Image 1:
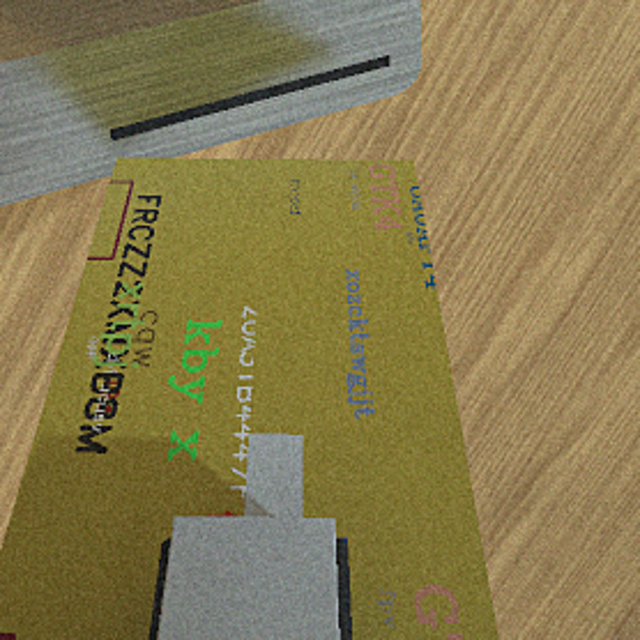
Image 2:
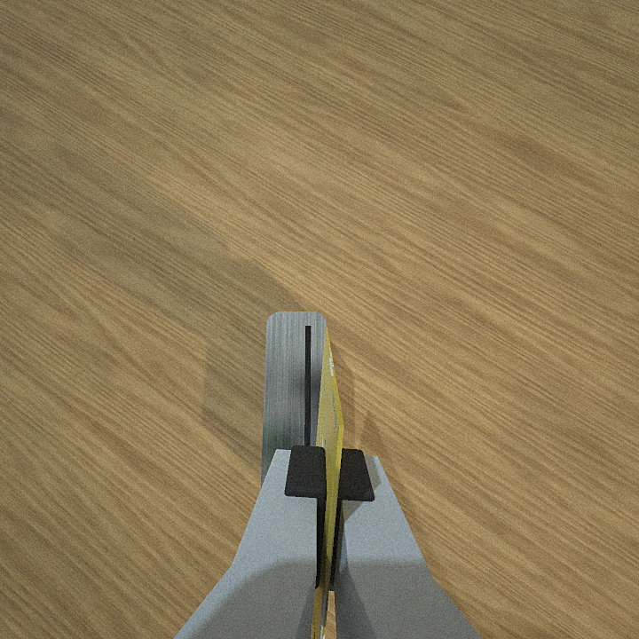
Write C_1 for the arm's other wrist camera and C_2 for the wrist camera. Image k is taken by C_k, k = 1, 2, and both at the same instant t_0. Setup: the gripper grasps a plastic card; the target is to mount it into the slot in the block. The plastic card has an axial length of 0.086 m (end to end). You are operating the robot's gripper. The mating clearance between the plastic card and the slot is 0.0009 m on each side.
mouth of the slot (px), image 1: (257, 96)
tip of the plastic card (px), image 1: (265, 160)
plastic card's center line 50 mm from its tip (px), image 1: (248, 442)
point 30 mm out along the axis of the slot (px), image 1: (308, 202)
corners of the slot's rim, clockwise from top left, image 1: (109, 129), (389, 54), (390, 65), (111, 141)
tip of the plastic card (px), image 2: (321, 390)
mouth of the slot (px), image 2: (307, 385)
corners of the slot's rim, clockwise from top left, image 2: (305, 325), (310, 325), (310, 449), (304, 449)
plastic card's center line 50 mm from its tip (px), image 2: (322, 458)
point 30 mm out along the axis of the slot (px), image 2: (302, 386)
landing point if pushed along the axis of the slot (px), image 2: (321, 389)
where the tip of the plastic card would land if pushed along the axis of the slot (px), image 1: (250, 126)
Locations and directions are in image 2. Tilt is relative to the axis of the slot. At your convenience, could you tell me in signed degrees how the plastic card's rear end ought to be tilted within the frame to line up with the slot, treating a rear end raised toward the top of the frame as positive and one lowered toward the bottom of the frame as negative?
+19°
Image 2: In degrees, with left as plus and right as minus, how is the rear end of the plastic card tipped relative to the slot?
-2°
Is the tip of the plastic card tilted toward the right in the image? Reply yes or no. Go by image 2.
no
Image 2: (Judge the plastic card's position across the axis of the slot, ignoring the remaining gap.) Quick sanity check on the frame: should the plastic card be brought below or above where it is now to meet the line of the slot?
Above
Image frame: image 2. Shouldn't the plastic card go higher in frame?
Yes
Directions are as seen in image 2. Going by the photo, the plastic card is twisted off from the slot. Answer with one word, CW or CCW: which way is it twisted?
CW
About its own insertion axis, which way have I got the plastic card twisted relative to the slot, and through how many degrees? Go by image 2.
Clockwise, through 5 degrees.
